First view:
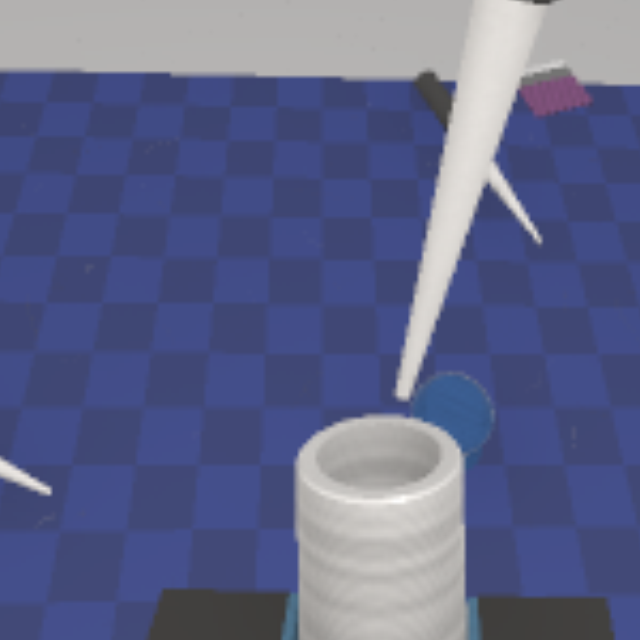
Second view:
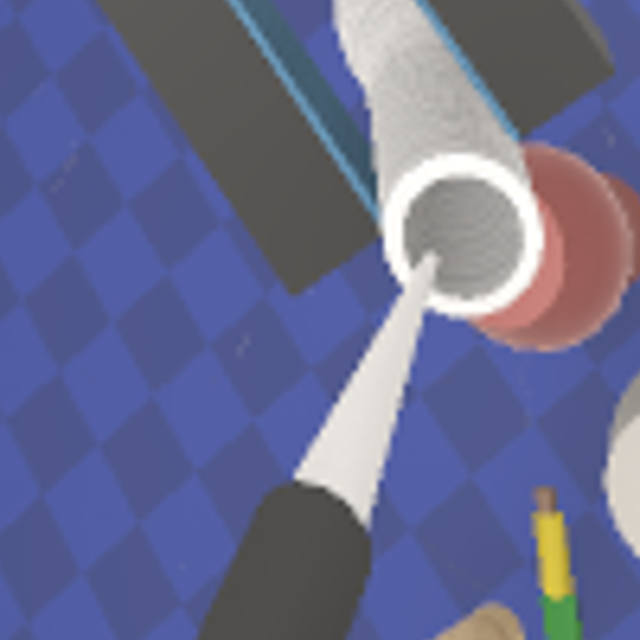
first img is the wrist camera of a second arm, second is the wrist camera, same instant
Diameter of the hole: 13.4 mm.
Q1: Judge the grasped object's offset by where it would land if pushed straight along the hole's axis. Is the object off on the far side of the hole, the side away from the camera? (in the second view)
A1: No

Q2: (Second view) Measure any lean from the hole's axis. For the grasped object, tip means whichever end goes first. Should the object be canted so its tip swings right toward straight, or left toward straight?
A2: Left

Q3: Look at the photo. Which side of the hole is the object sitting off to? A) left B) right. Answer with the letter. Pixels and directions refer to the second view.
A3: A

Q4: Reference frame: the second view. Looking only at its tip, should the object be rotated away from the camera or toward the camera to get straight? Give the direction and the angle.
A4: Away from the camera, 3°

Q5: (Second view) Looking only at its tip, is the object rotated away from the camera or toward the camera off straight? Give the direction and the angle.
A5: Toward the camera, 3°
